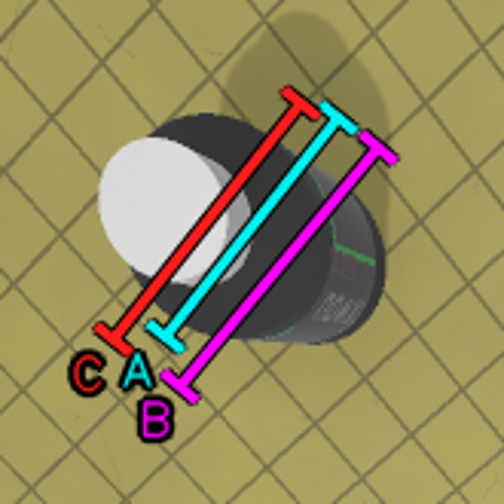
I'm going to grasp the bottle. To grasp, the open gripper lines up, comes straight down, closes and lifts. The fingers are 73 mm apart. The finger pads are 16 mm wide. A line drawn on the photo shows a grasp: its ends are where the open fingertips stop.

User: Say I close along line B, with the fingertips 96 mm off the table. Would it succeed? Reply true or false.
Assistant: false
